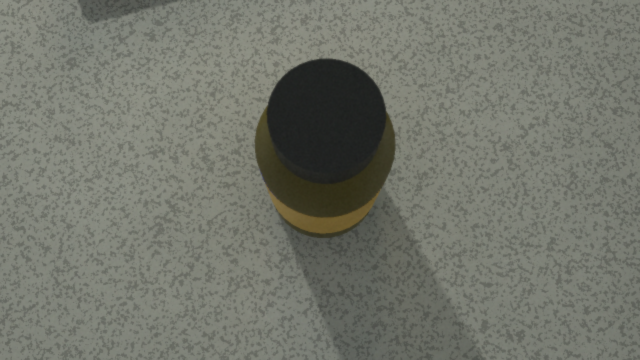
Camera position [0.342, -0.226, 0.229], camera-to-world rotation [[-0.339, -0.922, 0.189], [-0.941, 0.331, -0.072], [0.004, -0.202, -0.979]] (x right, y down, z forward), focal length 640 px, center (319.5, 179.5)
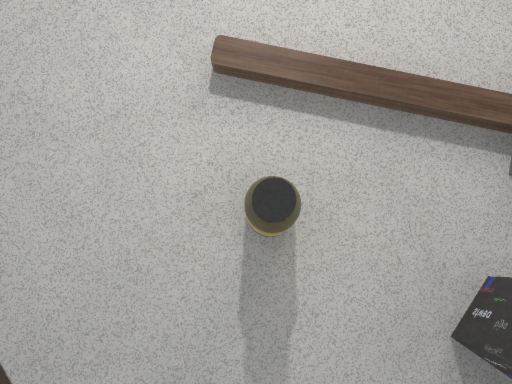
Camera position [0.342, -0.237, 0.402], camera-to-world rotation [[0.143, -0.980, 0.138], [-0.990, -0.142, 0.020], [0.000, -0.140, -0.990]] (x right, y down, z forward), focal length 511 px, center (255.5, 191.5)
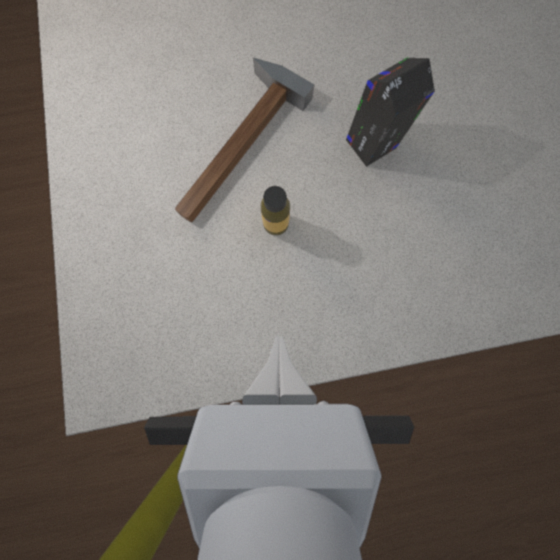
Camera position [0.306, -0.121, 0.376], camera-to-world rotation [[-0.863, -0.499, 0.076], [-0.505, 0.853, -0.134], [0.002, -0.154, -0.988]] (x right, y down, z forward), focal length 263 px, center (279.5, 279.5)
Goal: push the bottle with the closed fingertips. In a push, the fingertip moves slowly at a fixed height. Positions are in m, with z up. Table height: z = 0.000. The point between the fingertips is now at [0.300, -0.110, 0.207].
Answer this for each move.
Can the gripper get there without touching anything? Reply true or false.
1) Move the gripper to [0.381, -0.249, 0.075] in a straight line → false
